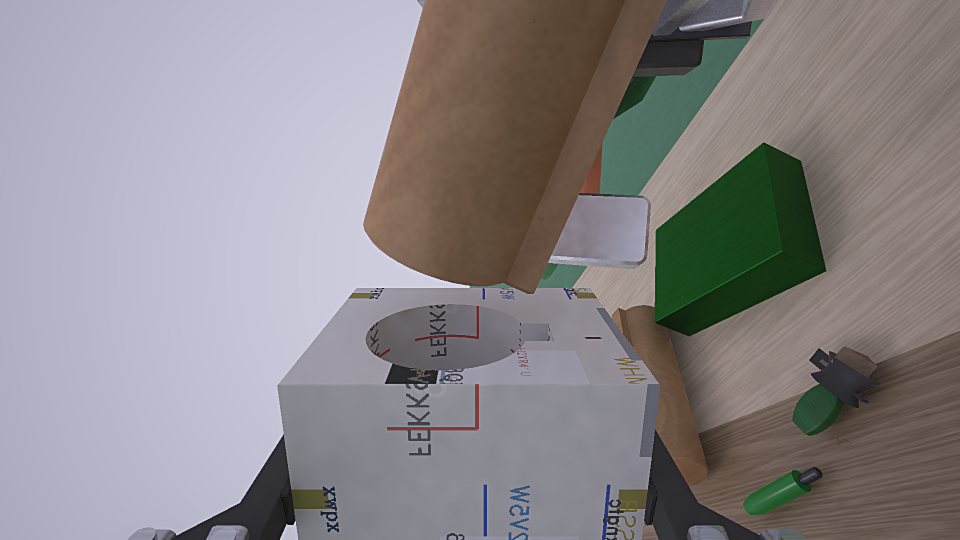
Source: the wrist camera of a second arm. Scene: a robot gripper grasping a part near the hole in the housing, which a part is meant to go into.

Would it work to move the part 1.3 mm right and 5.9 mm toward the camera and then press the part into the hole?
No. Swing the part's rear end 19° left and 8° away from the camera, pivoting on its tip. Roll it 14° counterclockwise, as seen from its rear end. Then make that move, and push it straight in.

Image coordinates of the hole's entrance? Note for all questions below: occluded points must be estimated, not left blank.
(446, 331)

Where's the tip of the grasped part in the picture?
(440, 248)

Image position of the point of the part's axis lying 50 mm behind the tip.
(511, 44)

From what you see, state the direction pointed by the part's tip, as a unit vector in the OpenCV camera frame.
[-0.34, 0.87, 0.36]

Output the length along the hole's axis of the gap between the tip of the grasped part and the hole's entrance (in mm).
20.6 mm

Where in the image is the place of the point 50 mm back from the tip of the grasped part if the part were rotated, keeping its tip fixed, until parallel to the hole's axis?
(434, 33)

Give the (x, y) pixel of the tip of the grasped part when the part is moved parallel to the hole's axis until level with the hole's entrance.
(441, 323)
